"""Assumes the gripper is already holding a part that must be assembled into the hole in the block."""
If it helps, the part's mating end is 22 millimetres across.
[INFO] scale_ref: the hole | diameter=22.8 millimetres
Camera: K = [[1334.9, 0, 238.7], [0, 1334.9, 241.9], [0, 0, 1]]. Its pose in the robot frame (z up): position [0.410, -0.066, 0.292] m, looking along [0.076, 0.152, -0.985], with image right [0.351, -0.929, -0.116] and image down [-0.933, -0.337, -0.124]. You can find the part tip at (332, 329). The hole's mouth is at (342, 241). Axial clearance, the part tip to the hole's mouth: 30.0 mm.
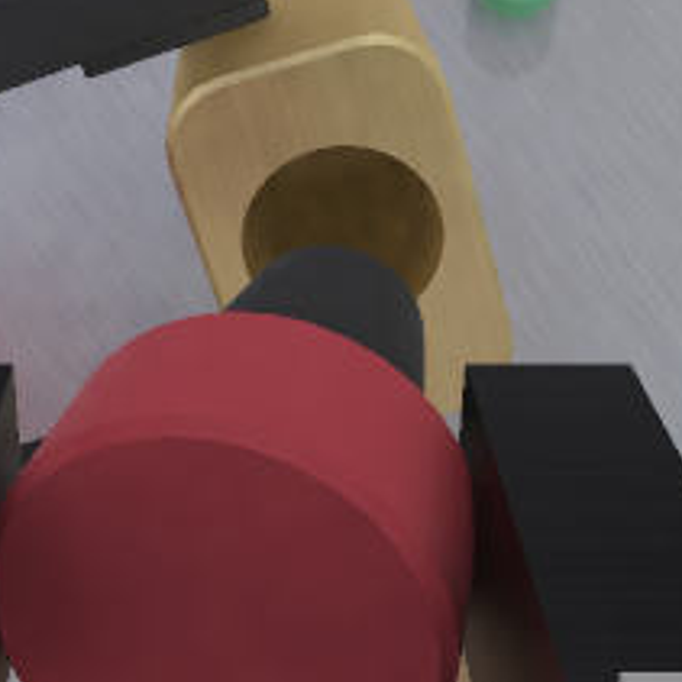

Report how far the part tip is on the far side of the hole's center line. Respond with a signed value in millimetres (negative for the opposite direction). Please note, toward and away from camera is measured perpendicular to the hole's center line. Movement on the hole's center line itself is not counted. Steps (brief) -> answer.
Tip at (332, 329), hole at (342, 241)
Gap along the axis ≈ 30.0 mm
Pushed straight in, it lands at (315, 201)
Its miss has a component of 42.9 px towards the camera
Scale that way ≈ 8.22 px/mm
Offset = 42.9 / 8.22 = 5.2 mm
Answer: -5.2
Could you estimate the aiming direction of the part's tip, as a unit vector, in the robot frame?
[0.52, 0.04, -0.85]
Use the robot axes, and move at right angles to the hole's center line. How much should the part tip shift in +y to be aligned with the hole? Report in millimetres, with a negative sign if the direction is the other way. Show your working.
Move right ≈ 2.3 mm, along [0.48, -0.87, -0.03]
Move away from the camera ≈ 5.2 mm, along [-0.75, -0.40, -0.53]
y: 2.3 × -0.87 + 5.2 × -0.4 = -4.1 mm
Answer: -4.1
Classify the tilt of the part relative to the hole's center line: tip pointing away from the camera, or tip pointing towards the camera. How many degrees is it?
Away, 3°
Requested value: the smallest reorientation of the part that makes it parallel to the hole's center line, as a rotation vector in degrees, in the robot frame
[12, 3, 7]
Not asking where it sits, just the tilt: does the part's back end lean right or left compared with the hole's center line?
Left
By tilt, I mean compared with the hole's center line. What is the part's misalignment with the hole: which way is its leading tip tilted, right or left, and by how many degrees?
Right, 14 degrees
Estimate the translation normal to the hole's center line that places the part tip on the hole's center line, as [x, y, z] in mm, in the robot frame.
[-2.8, -4.1, -2.8]
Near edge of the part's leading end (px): (320, 245)
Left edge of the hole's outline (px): (242, 256)
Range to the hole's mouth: 15.0 cm
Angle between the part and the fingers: 14°
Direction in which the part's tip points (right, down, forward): [0.24, -0.39, 0.89]
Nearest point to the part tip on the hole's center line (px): (365, 375)
